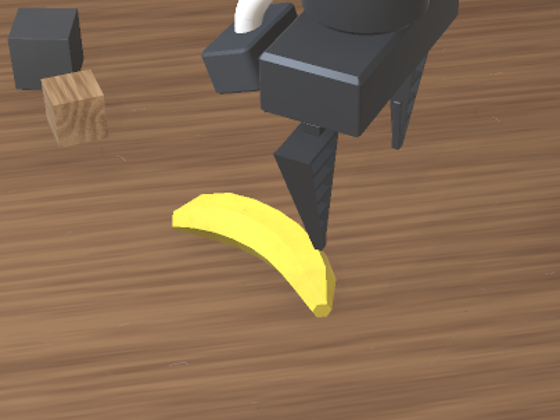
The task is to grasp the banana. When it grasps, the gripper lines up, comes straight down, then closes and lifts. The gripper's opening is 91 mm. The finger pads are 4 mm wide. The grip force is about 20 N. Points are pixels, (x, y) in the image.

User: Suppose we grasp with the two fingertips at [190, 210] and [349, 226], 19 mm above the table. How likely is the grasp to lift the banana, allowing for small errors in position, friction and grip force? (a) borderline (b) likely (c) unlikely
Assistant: c
